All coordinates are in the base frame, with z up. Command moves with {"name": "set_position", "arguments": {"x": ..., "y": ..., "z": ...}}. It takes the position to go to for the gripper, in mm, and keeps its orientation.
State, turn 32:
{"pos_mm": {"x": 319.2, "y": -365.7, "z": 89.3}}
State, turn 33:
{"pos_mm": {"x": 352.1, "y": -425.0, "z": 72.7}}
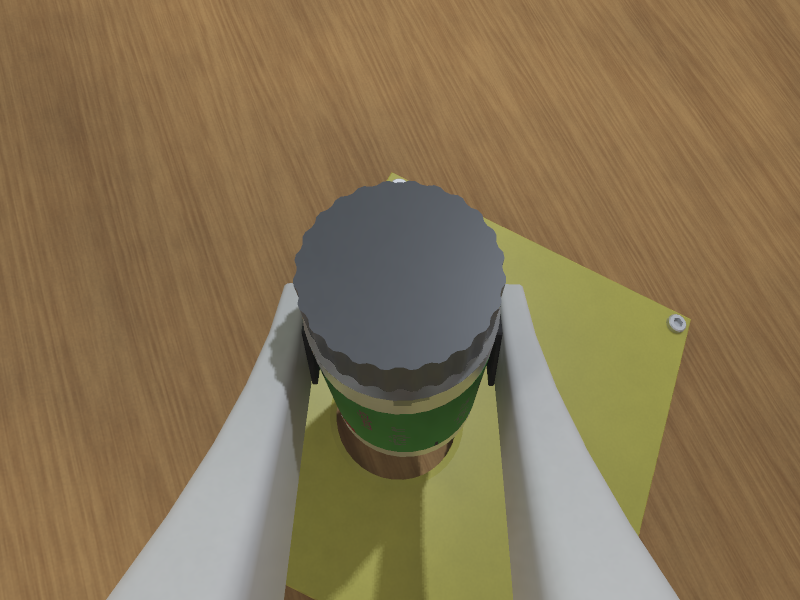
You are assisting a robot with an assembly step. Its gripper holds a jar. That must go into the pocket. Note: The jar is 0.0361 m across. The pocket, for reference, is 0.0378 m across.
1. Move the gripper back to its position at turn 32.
{"name": "set_position", "arguments": {"x": 319.2, "y": -365.7, "z": 89.3}}
